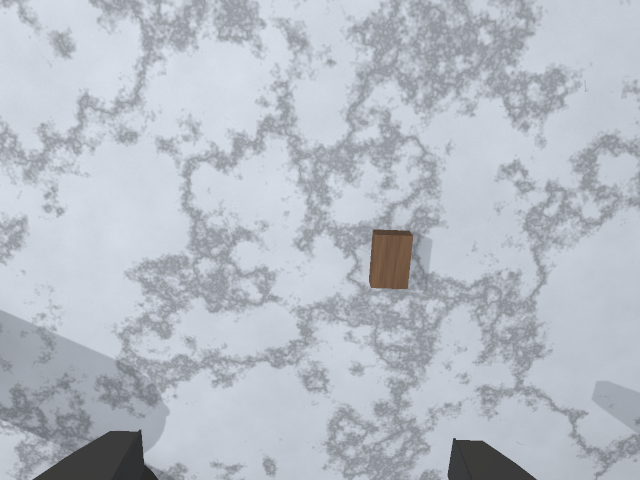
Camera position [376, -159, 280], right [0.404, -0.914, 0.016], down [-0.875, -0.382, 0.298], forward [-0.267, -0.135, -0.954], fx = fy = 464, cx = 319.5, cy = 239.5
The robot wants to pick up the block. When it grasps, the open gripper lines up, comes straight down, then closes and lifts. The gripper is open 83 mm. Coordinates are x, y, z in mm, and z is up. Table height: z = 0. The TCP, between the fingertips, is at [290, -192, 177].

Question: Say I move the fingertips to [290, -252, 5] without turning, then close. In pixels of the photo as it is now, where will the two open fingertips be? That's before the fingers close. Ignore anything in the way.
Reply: [327, 282] and [455, 287]

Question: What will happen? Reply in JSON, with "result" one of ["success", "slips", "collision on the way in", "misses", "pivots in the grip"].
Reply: {"result": "success"}

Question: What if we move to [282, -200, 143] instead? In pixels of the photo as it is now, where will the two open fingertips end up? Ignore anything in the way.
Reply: [191, 400] and [430, 407]

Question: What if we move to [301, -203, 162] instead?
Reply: [206, 394] and [484, 402]

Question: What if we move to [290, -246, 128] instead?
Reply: [322, 401] and [535, 407]

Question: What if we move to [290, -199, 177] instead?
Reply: [167, 457] and [471, 464]

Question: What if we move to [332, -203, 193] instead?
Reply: [227, 371] and [608, 382]
